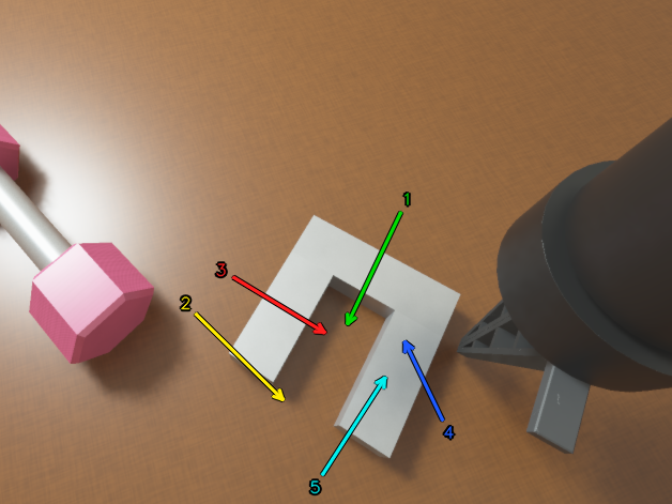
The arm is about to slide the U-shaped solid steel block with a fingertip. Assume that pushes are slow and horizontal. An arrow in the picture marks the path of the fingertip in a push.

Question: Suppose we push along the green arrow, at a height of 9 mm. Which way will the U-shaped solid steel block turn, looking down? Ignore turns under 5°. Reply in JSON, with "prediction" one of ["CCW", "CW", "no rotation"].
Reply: {"prediction": "no rotation"}
